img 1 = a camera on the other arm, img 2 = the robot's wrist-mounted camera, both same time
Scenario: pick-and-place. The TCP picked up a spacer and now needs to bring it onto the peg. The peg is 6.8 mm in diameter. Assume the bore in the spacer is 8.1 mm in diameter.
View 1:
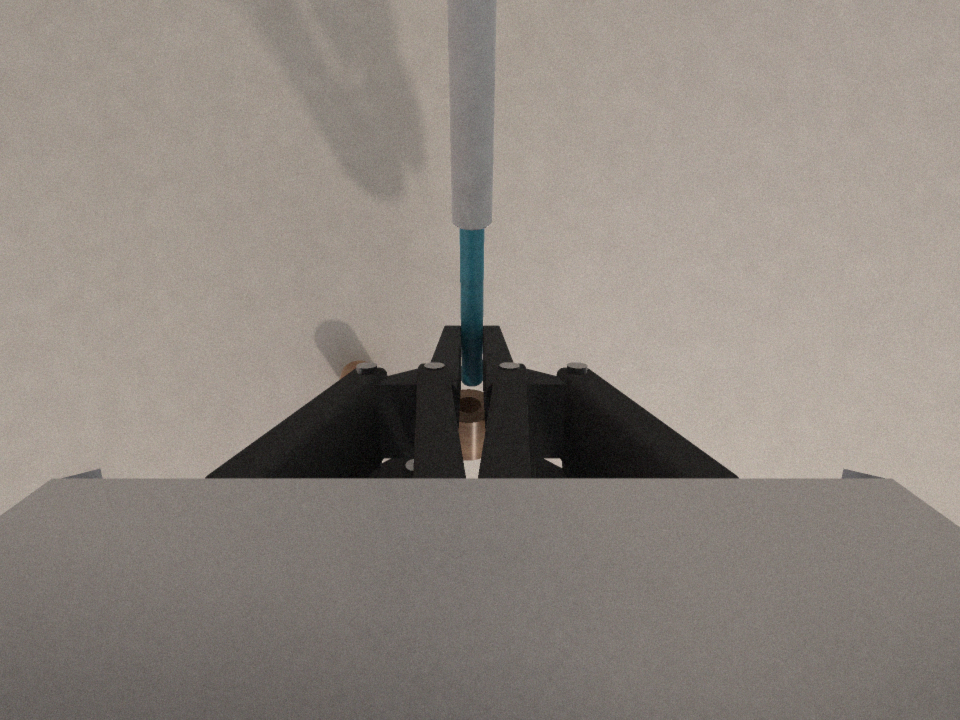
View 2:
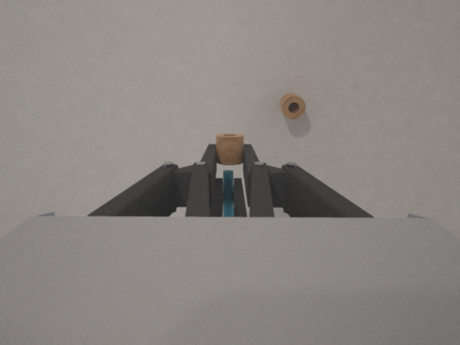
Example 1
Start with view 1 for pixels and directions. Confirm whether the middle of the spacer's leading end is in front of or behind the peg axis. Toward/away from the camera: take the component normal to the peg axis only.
In front
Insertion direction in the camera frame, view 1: [0.00, -0.80, -0.60]
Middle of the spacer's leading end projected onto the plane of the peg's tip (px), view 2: (229, 172)
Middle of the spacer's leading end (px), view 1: (468, 404)
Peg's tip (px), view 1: (471, 380)
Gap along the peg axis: 6.7 mm
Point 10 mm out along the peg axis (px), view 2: (228, 155)
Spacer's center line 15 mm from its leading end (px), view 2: (229, 138)
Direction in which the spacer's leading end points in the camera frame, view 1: [0.01, -0.81, -0.58]
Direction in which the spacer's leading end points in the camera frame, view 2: [0.00, 0.97, 0.26]
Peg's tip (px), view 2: (228, 171)

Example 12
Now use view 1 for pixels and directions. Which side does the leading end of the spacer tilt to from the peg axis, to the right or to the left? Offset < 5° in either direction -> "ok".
ok

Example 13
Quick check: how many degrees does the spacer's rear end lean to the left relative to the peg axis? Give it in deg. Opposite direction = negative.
0
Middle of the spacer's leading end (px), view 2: (229, 162)
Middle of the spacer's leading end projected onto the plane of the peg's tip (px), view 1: (468, 388)
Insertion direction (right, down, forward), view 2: [0.01, 0.97, 0.24]
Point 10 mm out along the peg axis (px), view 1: (471, 403)
